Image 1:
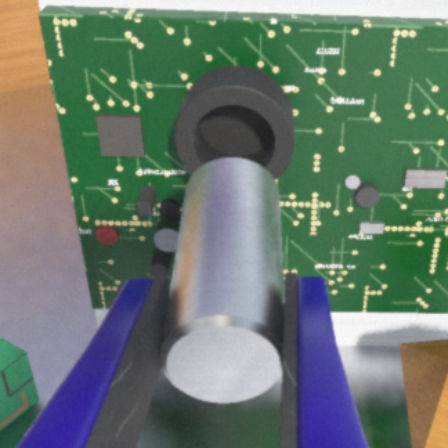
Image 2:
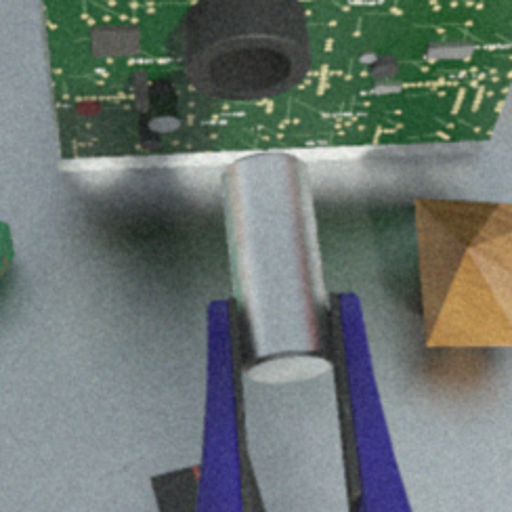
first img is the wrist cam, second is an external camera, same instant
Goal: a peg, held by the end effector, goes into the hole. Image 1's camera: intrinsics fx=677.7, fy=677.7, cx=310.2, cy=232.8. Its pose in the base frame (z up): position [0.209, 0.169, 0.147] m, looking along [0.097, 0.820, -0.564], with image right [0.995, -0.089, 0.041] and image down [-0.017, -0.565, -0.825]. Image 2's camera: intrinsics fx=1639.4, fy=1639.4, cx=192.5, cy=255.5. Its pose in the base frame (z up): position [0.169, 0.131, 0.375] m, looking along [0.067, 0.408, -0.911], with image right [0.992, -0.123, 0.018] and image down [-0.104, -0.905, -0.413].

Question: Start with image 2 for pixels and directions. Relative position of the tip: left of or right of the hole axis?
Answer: right
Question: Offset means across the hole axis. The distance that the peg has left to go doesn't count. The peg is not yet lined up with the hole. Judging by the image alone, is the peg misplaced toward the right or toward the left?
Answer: Toward the right
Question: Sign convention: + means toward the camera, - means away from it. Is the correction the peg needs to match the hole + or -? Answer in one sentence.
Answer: The correction is -.
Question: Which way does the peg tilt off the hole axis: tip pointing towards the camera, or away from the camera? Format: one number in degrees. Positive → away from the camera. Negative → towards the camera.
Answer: -2.8
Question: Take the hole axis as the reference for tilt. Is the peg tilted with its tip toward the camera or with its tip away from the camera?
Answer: It's tilted 2.8° with its tip toward the camera.
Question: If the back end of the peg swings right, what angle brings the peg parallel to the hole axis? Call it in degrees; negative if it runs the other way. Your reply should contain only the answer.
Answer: -1.9
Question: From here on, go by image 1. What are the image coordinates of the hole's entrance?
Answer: (234, 143)
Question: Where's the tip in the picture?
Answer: (232, 195)
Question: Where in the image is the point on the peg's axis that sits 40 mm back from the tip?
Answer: (224, 350)
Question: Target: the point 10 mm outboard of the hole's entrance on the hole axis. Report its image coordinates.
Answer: (231, 164)
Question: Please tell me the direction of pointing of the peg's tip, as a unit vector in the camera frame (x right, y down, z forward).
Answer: [-0.06, -0.60, 0.80]
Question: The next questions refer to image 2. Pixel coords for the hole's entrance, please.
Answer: (248, 70)
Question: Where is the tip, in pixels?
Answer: (263, 168)
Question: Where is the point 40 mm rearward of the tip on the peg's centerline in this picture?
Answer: (286, 355)
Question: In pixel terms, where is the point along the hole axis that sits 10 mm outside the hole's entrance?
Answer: (252, 111)
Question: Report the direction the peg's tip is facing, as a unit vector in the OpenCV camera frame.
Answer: [-0.10, -0.93, 0.37]
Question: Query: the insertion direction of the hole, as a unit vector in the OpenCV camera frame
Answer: [-0.06, -0.91, 0.41]
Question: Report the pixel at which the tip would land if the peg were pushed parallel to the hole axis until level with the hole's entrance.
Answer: (255, 67)
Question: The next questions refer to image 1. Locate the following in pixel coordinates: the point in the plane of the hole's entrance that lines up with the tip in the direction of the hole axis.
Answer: (240, 138)
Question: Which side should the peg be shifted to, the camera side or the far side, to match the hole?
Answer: The far side, 1.2 mm.
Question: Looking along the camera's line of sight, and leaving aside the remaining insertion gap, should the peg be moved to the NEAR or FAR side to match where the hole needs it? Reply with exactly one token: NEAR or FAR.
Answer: FAR
